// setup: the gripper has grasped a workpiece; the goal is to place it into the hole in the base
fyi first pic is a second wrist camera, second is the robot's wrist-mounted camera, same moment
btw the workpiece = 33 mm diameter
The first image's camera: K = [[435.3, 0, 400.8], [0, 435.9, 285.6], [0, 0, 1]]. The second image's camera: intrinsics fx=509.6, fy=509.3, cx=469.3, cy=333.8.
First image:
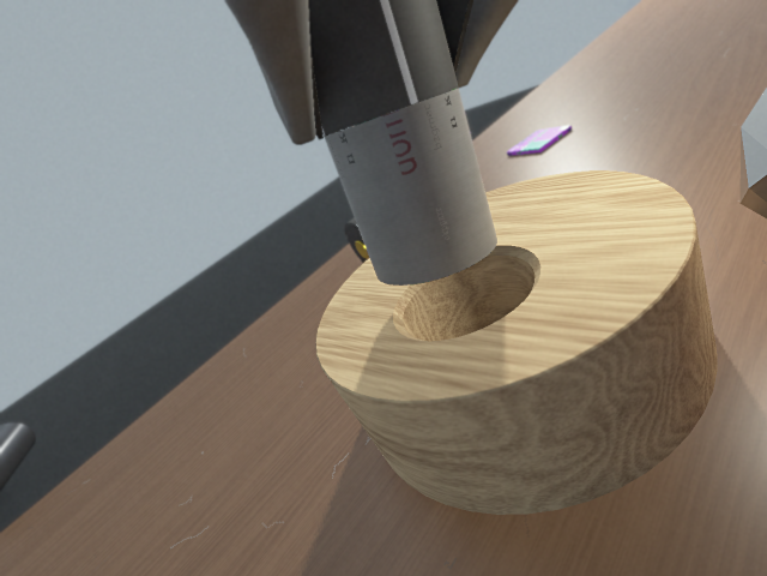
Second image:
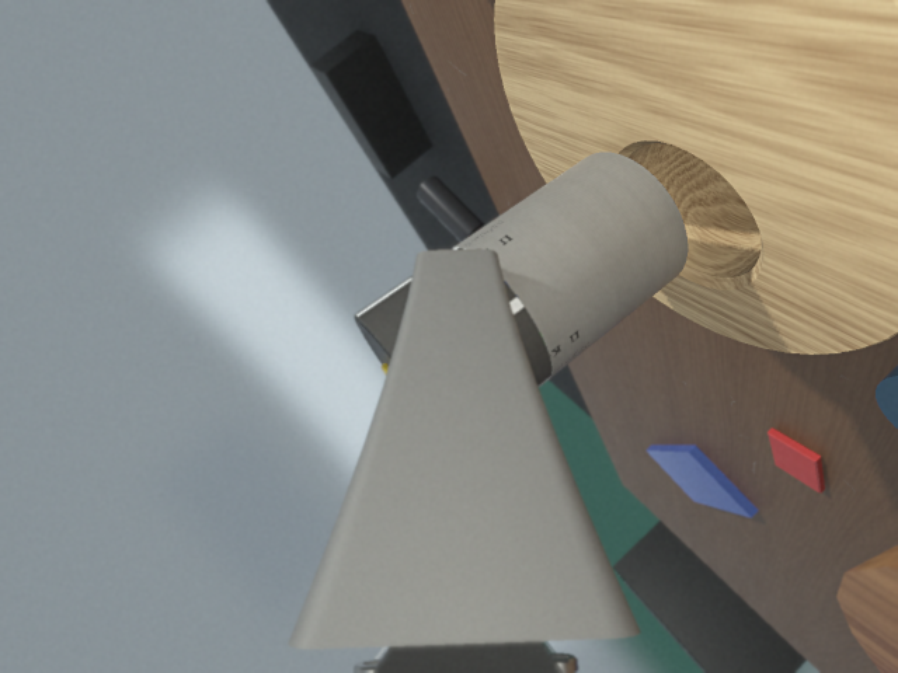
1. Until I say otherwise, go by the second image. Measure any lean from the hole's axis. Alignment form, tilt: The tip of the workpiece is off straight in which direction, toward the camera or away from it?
The tip is off straight by 8° away from the camera.
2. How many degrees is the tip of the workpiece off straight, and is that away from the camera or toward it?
8°, away from the camera
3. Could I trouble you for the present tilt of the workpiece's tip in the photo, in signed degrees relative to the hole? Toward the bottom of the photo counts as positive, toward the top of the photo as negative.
+4°
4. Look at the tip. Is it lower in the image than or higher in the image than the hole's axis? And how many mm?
higher, 7.7 mm
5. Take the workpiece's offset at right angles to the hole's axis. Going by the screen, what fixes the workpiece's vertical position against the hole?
Bring it lower
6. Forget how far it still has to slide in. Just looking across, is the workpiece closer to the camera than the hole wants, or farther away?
farther away
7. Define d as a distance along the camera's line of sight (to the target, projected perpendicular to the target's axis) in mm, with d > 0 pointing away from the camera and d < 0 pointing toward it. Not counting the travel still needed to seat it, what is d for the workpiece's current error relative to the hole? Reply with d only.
2.1
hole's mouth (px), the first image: [462, 288]
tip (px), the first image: [435, 256]
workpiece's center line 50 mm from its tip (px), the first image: [371, 54]
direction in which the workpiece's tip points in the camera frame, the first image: [0.31, 0.88, 0.36]
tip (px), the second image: [626, 220]
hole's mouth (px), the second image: [679, 220]
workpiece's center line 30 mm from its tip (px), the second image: [524, 296]
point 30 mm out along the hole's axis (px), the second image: [579, 309]
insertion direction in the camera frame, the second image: [0.75, -0.65, 0.11]
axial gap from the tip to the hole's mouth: 7.9 mm
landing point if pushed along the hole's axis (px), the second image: [651, 198]
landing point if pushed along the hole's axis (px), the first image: [447, 280]
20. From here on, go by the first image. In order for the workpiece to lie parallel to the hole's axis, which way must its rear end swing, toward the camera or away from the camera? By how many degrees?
toward, 5°
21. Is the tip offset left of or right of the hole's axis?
left
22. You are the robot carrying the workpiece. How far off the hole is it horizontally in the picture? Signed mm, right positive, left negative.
-2.8 mm
